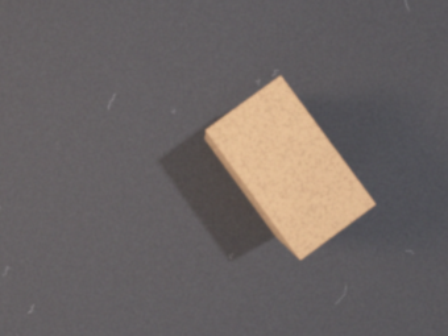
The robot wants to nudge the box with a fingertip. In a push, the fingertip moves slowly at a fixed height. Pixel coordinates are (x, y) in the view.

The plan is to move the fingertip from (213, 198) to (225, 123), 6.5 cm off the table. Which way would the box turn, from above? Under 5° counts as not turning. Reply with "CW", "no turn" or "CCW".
CW
